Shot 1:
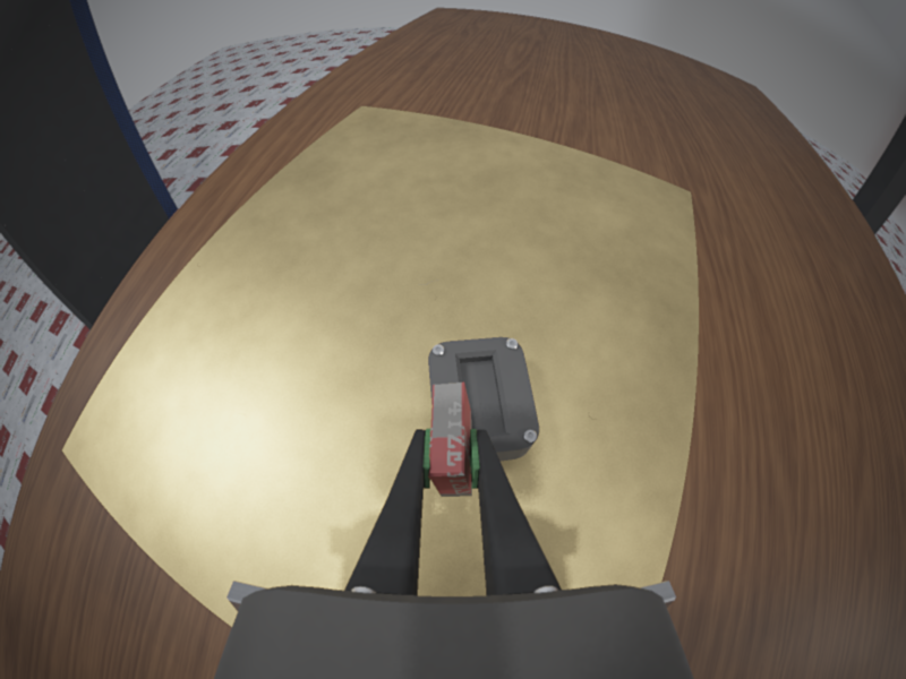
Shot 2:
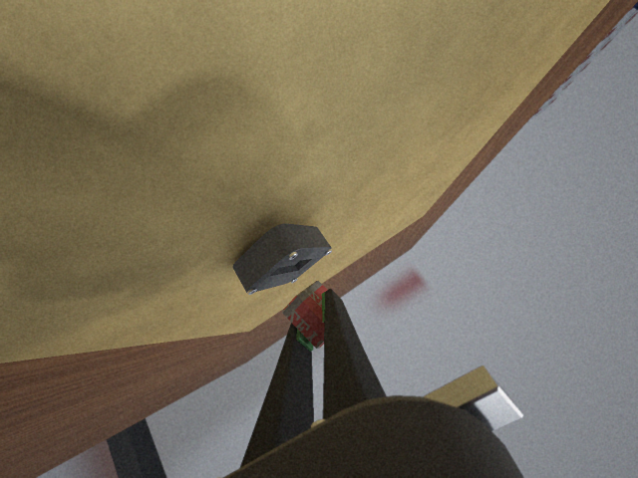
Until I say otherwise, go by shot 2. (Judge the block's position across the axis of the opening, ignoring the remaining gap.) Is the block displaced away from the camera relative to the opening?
No
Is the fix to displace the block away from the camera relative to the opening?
Yes
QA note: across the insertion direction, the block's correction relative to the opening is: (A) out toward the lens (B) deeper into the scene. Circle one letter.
B
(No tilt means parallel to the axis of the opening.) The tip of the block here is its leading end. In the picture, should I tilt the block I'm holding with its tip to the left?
No
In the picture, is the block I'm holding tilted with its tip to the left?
Yes
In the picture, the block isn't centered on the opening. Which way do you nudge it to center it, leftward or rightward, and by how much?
Rightward, 3.5 mm
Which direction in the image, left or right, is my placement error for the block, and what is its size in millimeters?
Left, 3.5 mm
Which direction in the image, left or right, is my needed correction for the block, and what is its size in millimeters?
Right, 3.5 mm
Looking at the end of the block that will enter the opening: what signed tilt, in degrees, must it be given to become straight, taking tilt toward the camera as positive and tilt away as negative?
-4°
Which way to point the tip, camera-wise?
Away from the camera.
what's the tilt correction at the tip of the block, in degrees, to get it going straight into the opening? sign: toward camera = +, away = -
-4°
